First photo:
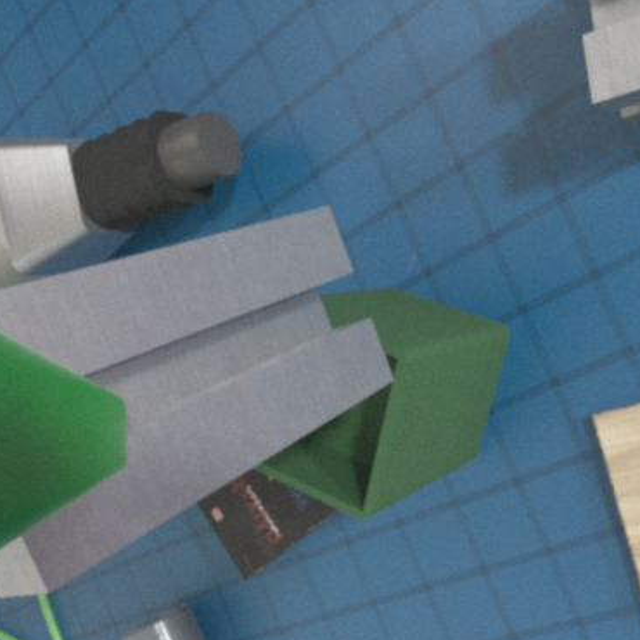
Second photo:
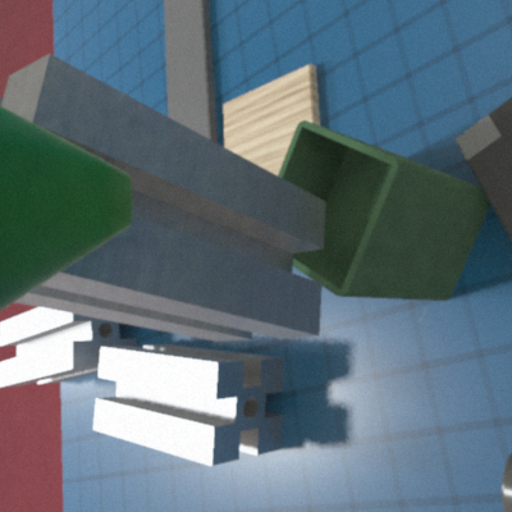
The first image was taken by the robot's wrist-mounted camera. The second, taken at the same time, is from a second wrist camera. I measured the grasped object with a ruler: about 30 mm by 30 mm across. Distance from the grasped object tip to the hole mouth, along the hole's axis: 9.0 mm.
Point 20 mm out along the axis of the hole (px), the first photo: (244, 429)
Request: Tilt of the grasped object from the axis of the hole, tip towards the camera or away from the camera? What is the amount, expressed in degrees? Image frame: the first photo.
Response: Towards, 3.9 degrees
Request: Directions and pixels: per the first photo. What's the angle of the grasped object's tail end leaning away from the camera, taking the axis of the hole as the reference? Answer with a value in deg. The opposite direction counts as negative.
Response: 3.9
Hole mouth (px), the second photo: (320, 203)
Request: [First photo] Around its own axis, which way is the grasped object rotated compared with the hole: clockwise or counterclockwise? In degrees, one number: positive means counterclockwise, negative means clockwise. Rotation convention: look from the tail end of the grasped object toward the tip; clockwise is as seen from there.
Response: 32.2
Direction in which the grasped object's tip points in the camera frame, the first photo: [0.52, -0.35, 0.78]
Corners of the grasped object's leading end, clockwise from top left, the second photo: (229, 221), (325, 201), (319, 335), (216, 341)
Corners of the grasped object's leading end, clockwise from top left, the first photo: (206, 261), (329, 205), (394, 380), (268, 413)
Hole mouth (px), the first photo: (312, 409)
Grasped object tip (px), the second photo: (270, 272)
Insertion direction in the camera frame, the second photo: [0.65, 0.16, 0.74]
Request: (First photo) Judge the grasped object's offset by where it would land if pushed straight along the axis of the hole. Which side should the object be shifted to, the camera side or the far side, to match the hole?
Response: The far side, 8 mm.
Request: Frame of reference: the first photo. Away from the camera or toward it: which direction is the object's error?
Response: Toward the camera.
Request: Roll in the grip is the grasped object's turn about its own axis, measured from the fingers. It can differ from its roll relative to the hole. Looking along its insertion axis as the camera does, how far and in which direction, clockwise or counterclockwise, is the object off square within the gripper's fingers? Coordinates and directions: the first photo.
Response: It's 10.2° counterclockwise off square in the fingers.
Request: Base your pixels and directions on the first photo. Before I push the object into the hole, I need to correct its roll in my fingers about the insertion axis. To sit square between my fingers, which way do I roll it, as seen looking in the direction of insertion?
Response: Clockwise
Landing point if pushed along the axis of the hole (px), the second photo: (296, 275)
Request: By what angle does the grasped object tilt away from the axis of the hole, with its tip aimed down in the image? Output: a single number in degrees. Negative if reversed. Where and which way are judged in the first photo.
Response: -9.3
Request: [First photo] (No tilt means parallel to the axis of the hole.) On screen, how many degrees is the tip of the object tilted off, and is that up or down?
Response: 9.3°, up
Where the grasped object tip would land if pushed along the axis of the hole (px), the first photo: (325, 313)
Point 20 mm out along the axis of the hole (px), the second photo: (260, 190)
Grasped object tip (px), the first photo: (296, 317)
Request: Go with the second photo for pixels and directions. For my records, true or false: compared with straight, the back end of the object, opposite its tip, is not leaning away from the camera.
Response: True
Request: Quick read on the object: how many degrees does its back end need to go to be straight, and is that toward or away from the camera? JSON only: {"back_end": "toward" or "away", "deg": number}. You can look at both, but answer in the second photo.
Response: {"back_end": "away", "deg": 2.1}
